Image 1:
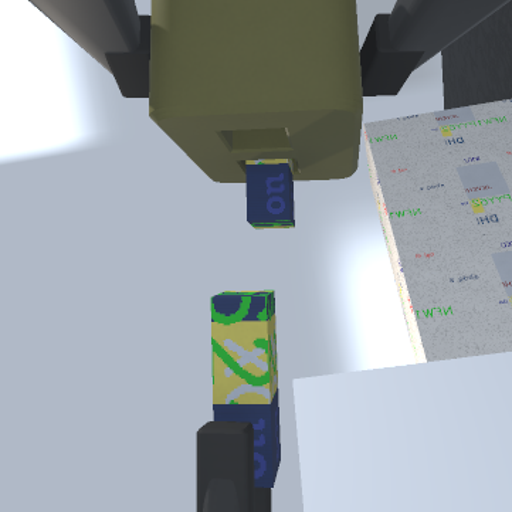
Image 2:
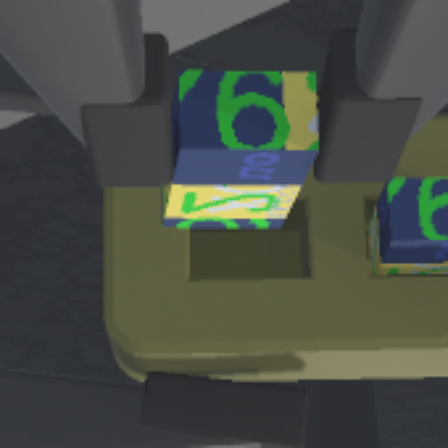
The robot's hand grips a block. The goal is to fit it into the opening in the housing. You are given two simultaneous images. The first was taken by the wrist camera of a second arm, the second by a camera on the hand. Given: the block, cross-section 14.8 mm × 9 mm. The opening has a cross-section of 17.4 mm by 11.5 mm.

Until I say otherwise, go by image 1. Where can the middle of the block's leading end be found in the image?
(244, 293)
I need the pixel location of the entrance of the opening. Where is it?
(256, 141)
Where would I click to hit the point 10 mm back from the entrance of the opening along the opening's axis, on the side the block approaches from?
(257, 194)
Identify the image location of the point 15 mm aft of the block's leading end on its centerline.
(247, 387)
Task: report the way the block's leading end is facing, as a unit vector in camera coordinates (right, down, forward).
[-0.03, -0.98, 0.21]
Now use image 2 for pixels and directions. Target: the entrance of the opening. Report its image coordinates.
(249, 238)
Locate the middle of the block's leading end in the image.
(220, 193)
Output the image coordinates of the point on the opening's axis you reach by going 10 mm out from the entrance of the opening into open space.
(251, 217)
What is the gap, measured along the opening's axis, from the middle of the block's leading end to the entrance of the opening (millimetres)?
27.4 mm
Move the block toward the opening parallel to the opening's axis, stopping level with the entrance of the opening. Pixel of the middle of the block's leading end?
(218, 253)
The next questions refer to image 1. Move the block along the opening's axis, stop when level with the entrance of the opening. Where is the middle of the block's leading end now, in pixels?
(241, 136)
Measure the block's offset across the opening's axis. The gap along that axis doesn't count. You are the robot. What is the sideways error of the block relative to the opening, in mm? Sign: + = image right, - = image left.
-2.7 mm
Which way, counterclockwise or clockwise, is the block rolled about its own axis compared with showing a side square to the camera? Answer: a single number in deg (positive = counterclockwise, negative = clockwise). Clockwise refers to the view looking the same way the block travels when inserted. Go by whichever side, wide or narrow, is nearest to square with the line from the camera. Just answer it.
7
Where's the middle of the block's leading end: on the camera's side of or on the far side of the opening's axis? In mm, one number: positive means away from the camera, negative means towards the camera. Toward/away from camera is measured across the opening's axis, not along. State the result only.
-4.3
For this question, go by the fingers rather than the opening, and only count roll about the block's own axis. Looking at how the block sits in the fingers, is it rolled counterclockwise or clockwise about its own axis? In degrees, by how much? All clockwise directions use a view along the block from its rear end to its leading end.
0 degrees
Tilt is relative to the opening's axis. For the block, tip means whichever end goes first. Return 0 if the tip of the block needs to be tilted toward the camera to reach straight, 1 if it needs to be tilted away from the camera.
1
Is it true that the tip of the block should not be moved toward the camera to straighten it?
Yes
